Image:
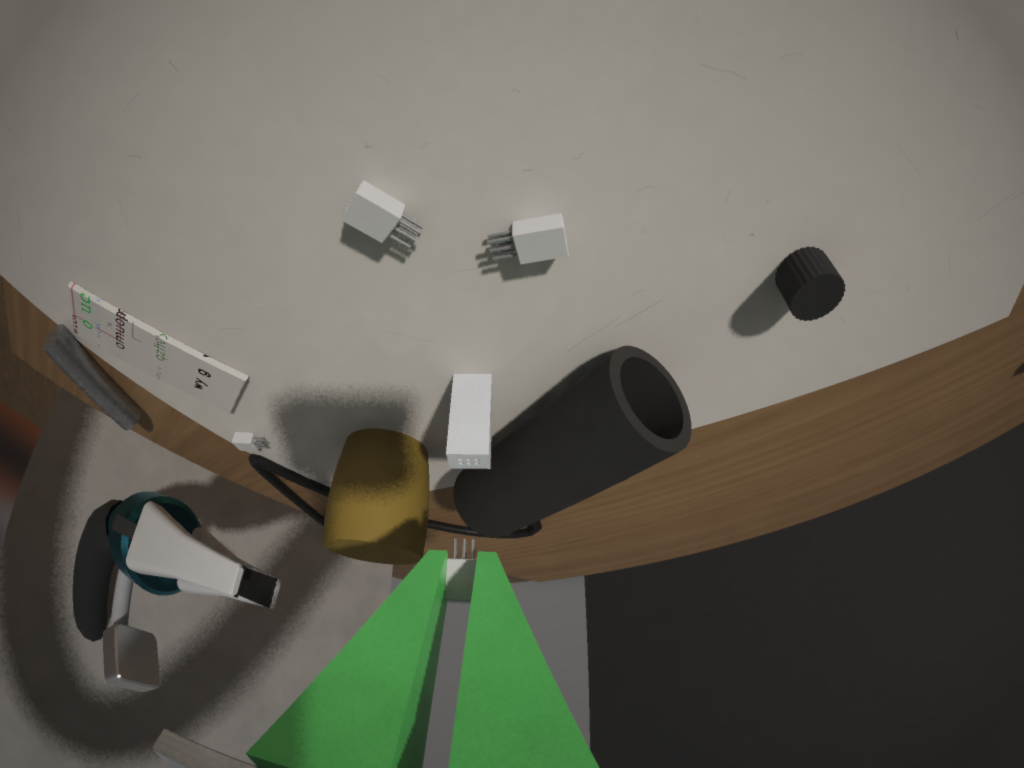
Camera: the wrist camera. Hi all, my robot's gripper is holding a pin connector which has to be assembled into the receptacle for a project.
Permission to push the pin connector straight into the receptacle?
Yes. It's lined up and straight, so slide it straight in.
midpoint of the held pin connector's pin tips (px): [464, 540]
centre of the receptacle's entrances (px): [468, 461]
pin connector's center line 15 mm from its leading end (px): [462, 590]
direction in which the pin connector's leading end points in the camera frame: [0.00, -0.81, 0.59]
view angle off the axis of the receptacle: 65°
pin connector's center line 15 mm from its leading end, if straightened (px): [462, 590]
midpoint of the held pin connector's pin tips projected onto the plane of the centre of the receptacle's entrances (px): [468, 461]
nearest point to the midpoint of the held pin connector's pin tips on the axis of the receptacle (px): [465, 540]
